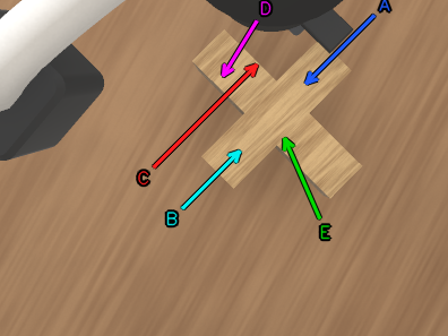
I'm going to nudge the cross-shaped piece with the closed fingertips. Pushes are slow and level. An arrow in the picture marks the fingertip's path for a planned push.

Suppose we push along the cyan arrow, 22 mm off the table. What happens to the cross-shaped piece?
It slides along with almost no turn.
